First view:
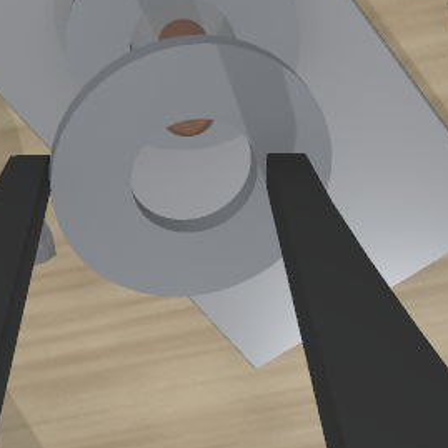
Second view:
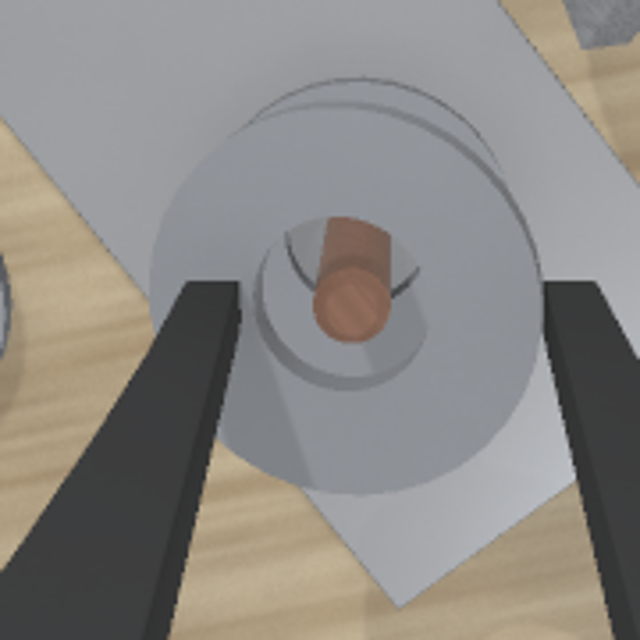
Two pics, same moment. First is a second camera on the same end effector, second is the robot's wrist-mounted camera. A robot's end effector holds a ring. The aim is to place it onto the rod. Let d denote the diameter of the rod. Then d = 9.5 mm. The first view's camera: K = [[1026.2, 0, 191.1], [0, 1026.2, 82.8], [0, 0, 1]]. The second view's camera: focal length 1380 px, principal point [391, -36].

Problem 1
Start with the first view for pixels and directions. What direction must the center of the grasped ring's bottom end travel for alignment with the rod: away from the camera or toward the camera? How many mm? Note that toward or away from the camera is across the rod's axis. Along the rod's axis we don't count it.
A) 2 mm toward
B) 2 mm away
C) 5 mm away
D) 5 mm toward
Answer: D
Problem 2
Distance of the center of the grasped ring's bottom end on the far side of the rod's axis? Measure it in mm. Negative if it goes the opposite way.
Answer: 5
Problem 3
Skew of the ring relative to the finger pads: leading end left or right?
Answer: Left
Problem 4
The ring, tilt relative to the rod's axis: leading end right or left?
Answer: Left
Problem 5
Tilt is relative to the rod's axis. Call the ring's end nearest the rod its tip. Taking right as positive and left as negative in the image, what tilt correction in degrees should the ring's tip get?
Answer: 10°
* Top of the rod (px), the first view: [187, 115]
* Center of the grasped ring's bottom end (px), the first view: [189, 164]
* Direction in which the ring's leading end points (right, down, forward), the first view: [-0.20, -0.40, 0.90]
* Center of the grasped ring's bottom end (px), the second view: [347, 292]
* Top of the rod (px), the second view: [351, 310]
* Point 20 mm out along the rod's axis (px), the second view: [345, 376]
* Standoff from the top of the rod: 8 mm
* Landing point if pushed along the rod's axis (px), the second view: [349, 270]
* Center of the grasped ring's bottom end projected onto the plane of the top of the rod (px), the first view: [188, 142]
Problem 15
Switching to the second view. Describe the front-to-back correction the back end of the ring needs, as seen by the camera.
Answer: Leaning toward the camera
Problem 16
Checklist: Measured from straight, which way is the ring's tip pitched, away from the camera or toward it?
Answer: The tip is pitched 2° toward the camera.
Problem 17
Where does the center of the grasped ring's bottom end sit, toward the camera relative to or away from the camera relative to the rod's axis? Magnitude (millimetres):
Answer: Toward, 5 mm
